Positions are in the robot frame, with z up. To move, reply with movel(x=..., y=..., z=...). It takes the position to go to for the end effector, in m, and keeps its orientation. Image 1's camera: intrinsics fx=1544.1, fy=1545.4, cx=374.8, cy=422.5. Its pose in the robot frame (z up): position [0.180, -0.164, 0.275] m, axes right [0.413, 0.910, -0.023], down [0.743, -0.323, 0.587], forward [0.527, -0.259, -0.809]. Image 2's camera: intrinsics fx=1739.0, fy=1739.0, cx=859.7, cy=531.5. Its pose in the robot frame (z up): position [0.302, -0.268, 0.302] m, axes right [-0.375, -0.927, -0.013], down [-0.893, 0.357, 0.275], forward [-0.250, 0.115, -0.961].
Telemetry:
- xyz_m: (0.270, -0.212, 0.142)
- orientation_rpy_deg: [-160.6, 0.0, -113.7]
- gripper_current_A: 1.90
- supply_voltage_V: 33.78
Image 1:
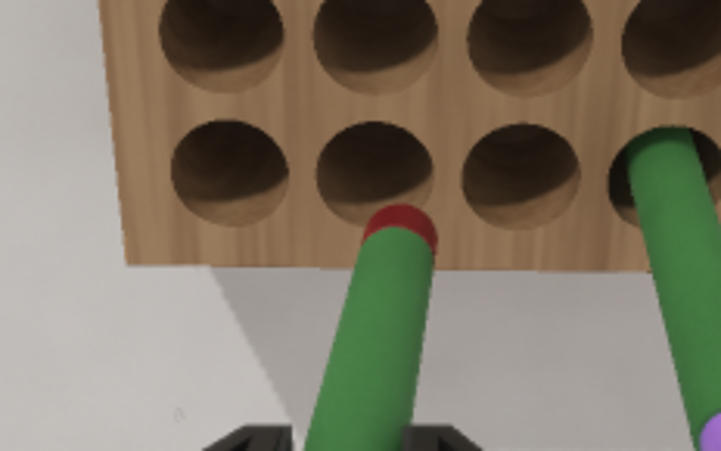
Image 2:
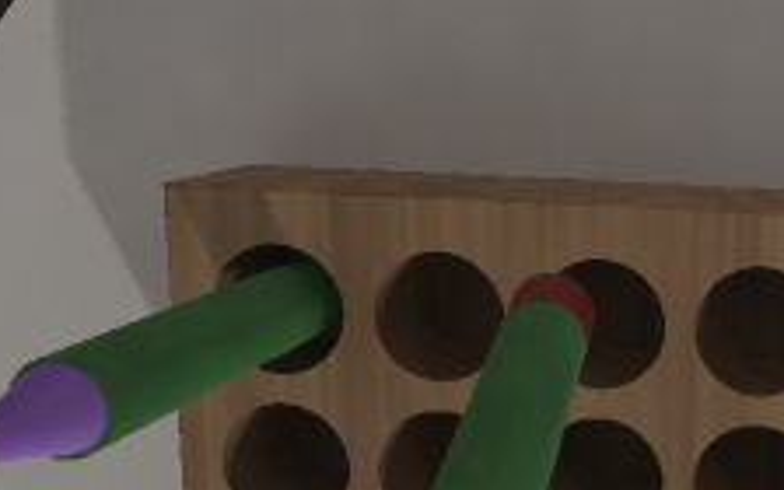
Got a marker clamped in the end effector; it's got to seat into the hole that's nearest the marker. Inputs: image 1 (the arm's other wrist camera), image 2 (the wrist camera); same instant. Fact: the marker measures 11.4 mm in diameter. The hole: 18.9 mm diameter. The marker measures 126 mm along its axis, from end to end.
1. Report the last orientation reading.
[-160.6, 0.0, -113.7]
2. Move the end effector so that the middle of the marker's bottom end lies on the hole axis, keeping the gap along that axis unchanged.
movel(x=0.265, y=-0.214, z=0.142)
